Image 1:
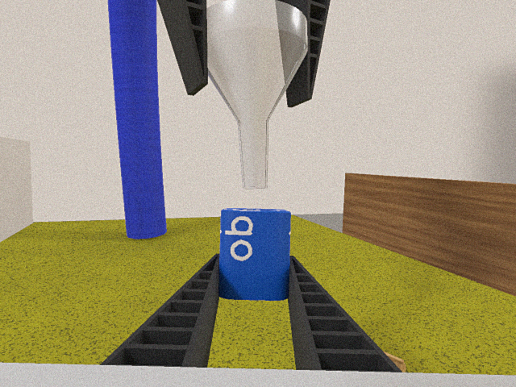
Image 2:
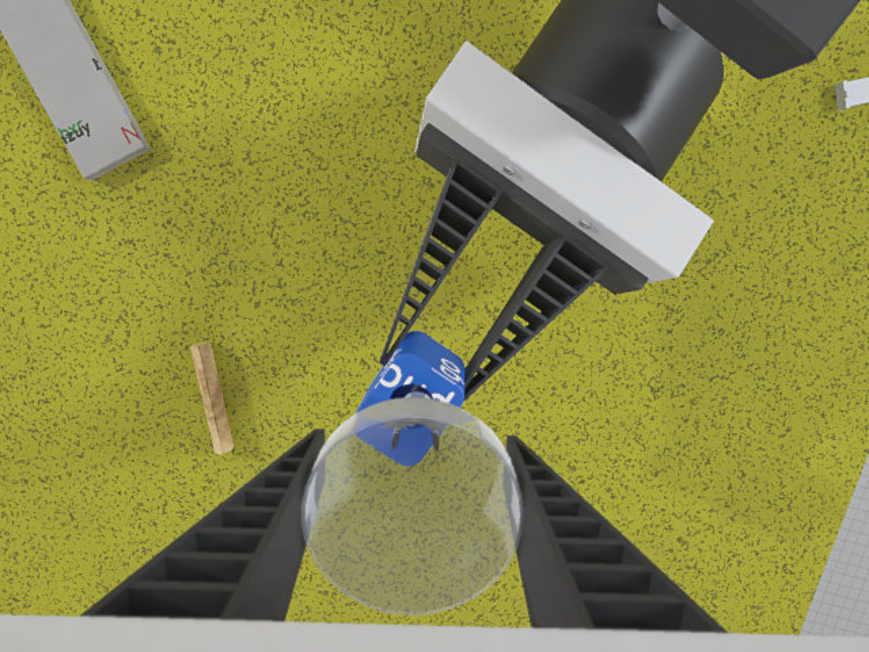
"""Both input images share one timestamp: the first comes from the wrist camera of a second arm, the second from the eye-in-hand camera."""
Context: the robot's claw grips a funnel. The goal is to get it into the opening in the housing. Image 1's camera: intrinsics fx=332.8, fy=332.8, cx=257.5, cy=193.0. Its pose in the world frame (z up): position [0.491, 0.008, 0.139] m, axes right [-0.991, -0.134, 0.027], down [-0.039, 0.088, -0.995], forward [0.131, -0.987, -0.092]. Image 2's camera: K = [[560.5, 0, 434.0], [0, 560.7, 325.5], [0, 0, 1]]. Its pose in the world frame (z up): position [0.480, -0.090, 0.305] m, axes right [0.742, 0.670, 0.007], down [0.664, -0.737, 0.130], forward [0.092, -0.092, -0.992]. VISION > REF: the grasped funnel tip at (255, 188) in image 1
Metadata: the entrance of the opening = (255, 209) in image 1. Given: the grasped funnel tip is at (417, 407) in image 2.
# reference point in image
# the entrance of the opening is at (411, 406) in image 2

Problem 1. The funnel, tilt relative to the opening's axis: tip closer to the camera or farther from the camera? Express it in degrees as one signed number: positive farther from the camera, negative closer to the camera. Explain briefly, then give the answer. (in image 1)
Tip at (255, 188)
50 mm back along its center line: (251, 68)
If it were straight, that would be at (258, 70)
The difference has a component of 2.3 px closer to the camera
At about 0.94 px/mm, that's 2.3 / 0.94 = 2.4 mm
Its back end leans asin(2.4 / 50) = 3° that way, so its tip points farther from the camera
Answer: 3
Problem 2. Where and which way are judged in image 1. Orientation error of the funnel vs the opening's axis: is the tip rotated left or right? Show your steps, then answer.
Tip at (255, 188)
50 mm back along its center line: (251, 68)
If it were straight, that would be at (258, 70)
The difference has a component of 6.8 px left
At about 2.38 px/mm, that's 6.8 / 2.38 = 2.9 mm
Its back end leans asin(2.9 / 50) = 3° that way, so its tip points right
Answer: right
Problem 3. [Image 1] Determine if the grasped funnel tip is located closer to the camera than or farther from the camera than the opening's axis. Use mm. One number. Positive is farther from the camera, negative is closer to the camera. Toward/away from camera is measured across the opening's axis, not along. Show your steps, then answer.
Image 1: tip at (255, 188), opening at (255, 209)
Image 2: tip at (417, 407), opening at (411, 406)
Let g be the gap along the axis, d the offset away from image 1's camera, and s the offset to the right in image 1
s ≈ -0.4 mm
In image 1 it looks 8.8 mm out along the axis: 1.0 g + 0.03 d = 8.8
In image 2 it looks -0.2 mm out along the axis: 0.37 g + 0.88 d - 0.31 s = -0.2
Solving: g = 8.9 mm, d = -4.1 mm
Answer: -4.1
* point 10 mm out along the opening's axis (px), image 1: (256, 186)
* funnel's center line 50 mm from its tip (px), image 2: (414, 481)
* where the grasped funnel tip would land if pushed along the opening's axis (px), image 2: (419, 397)
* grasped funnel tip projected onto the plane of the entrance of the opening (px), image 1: (254, 209)
